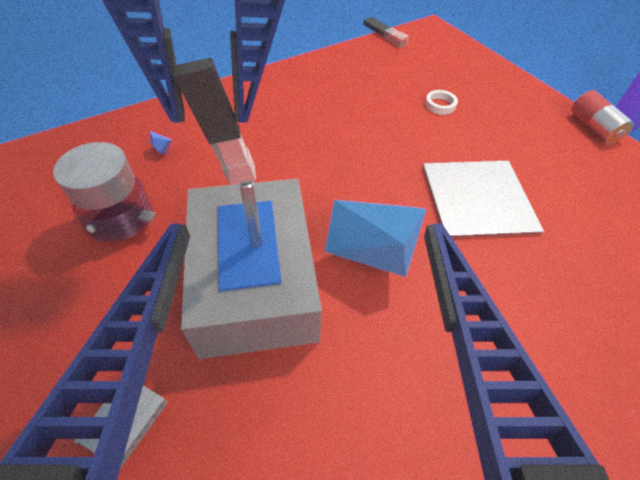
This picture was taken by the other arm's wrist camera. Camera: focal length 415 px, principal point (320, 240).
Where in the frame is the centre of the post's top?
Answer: (246, 182)
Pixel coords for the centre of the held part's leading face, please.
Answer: (242, 175)
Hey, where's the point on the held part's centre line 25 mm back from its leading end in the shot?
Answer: (226, 141)
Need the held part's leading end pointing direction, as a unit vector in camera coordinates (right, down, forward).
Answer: [0.11, 0.47, 0.88]
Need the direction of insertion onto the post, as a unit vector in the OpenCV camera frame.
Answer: [-0.02, 0.60, 0.80]
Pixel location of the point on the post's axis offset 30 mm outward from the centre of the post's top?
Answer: (238, 136)
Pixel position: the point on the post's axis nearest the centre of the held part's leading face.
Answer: (244, 173)
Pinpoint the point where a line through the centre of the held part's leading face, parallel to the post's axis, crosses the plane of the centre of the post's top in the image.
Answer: (244, 184)
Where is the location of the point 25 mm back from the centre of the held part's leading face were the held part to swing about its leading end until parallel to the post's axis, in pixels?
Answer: (235, 134)
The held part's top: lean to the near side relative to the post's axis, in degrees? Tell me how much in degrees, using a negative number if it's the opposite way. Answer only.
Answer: 7
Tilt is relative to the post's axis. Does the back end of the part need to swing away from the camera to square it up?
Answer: Yes
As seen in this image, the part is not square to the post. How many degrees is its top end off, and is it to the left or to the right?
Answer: 10 degrees, to the left
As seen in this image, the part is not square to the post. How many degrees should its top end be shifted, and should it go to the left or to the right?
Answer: 10 degrees, to the right
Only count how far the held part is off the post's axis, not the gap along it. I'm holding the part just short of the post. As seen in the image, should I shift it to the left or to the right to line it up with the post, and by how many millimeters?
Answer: To the right, 1 mm
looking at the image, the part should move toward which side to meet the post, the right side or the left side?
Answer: the right side
